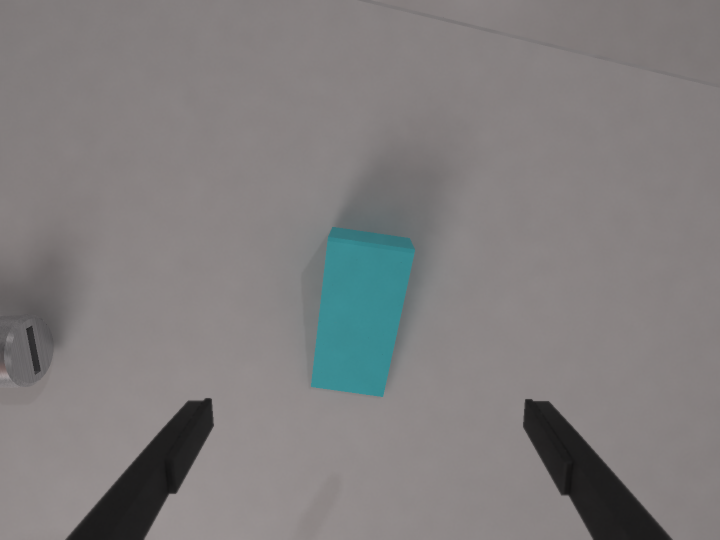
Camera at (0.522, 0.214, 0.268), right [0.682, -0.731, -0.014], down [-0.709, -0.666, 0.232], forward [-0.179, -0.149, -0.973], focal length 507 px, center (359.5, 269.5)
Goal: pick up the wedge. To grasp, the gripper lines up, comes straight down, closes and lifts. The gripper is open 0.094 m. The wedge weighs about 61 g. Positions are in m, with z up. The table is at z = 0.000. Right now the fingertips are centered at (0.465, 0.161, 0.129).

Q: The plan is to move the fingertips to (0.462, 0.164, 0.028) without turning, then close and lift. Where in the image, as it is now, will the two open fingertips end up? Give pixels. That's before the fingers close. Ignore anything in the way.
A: (263, 308) and (452, 308)

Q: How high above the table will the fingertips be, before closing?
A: 0.028 m

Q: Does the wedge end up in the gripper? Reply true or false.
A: false

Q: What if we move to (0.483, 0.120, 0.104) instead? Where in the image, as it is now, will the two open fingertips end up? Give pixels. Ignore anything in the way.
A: (351, 416) and (617, 417)

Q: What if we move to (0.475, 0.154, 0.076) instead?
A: (280, 340) and (513, 340)
